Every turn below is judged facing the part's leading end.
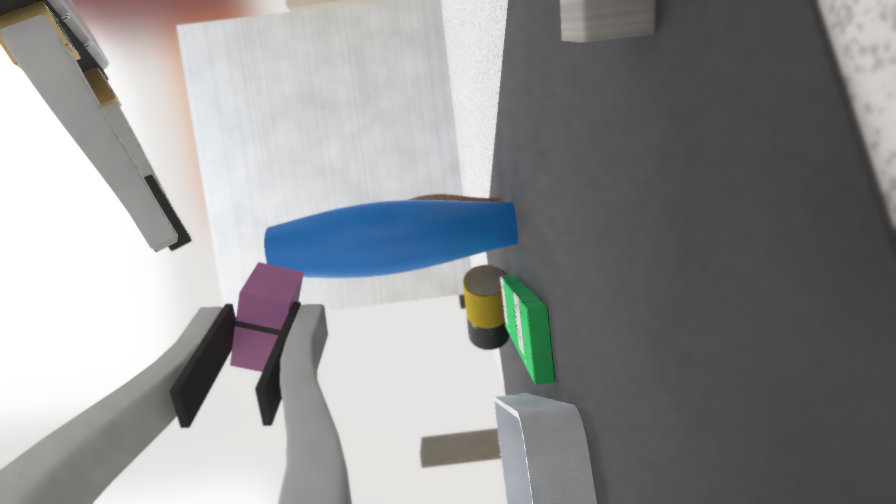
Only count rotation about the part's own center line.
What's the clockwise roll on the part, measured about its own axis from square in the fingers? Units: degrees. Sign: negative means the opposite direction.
-17
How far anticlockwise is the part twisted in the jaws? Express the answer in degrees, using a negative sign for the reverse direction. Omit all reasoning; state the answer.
+17
